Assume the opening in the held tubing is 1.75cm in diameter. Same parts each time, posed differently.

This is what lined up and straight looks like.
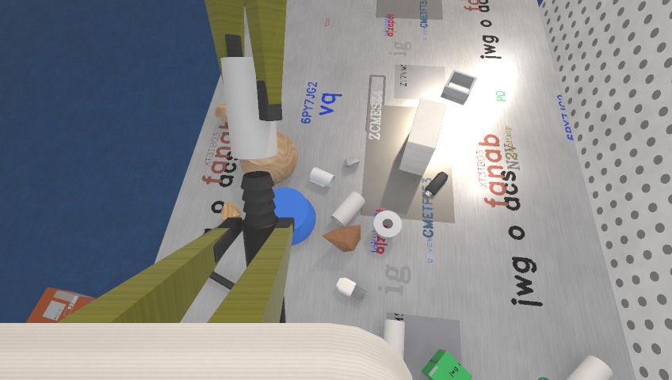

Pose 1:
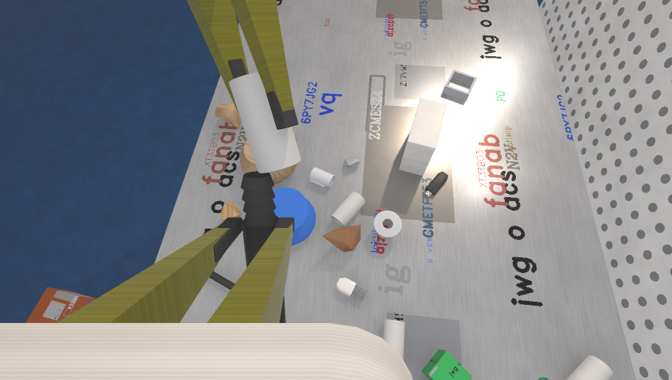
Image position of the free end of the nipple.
(256, 174)
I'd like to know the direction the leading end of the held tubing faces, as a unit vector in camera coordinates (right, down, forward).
[0.25, 0.93, 0.26]

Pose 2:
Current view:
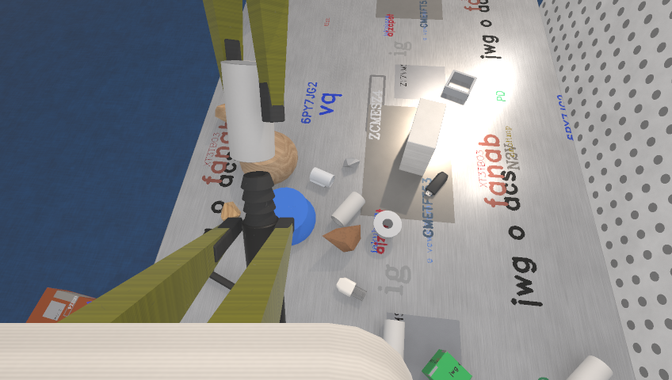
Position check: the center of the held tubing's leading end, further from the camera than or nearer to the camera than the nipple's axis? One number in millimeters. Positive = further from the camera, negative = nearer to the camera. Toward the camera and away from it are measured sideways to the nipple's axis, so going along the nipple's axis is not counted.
5.6
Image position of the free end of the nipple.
(256, 174)
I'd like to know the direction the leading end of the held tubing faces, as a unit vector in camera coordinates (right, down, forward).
[-0.06, 0.89, 0.45]

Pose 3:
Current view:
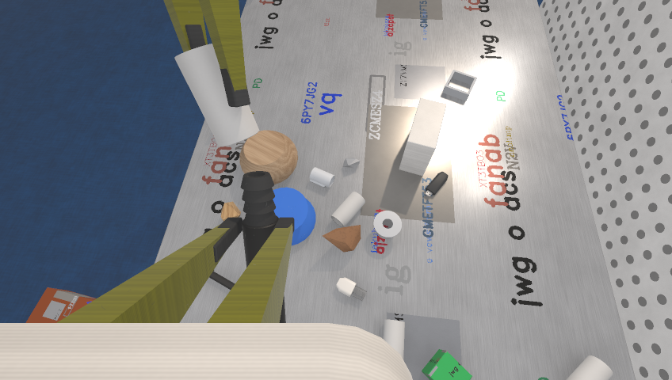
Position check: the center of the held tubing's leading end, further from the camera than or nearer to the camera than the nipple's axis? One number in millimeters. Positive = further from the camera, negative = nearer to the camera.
13.0
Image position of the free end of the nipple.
(256, 174)
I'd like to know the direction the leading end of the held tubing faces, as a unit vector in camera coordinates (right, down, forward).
[0.31, 0.86, 0.40]

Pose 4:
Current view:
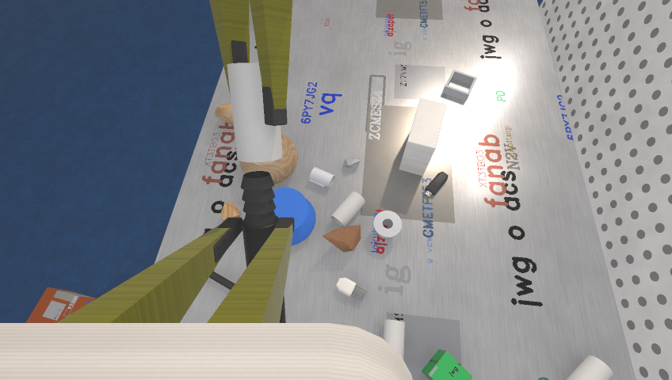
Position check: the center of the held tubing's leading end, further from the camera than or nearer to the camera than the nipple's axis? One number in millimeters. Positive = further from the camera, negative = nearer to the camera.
2.0
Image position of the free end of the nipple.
(256, 174)
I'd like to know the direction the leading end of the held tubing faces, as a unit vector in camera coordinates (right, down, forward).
[0.01, 0.95, 0.31]

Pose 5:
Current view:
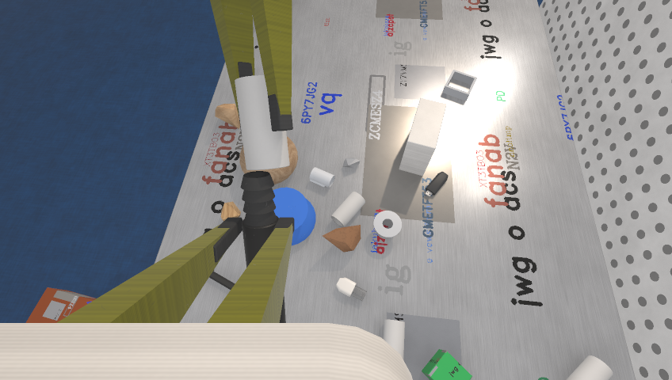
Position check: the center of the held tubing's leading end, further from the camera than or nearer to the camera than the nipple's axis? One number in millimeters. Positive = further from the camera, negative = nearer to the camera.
4.4
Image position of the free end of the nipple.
(256, 174)
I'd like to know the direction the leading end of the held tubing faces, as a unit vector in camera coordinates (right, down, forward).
[0.08, 0.98, 0.17]

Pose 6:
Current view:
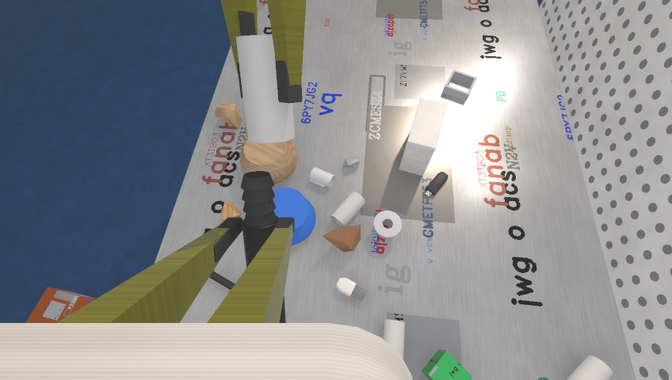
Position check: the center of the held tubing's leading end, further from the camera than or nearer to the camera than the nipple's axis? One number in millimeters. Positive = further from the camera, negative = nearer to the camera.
-3.0
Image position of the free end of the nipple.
(256, 174)
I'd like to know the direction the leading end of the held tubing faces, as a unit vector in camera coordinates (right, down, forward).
[0.01, 0.93, 0.37]
